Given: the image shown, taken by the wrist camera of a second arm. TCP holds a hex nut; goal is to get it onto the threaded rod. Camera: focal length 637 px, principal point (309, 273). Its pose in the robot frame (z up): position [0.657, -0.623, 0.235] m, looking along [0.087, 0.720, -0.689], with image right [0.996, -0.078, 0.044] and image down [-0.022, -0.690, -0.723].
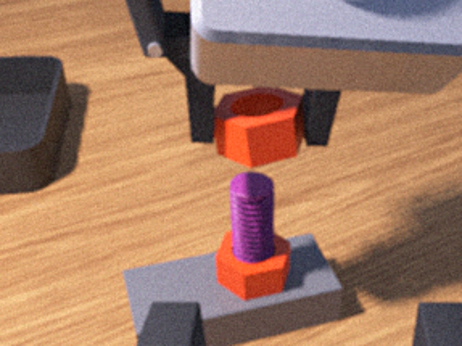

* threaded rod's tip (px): (252, 183)
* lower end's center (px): (262, 144)
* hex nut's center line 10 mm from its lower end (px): (259, 121)
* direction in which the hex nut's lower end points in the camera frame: [0.07, 0.76, 0.65]
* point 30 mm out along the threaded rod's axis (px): (250, 122)
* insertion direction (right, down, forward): [-0.04, 0.72, 0.69]
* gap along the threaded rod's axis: 24 mm
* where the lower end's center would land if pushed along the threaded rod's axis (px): (262, 193)

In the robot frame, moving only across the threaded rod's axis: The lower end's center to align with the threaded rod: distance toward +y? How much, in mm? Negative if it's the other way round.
7

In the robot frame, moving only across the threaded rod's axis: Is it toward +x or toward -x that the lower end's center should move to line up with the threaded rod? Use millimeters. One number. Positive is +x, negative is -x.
-4

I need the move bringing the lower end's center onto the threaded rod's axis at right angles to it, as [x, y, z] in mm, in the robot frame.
[-4.4, 7.0, 0.0]

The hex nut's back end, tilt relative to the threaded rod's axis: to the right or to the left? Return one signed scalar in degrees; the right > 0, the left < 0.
-6

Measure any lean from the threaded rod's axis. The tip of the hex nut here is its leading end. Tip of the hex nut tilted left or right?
Right

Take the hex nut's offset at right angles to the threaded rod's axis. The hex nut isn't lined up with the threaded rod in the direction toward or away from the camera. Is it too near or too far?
Too near

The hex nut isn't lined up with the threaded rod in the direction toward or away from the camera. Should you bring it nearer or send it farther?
Farther

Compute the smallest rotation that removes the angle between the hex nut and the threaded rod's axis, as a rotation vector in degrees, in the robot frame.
[4, 6, 0]
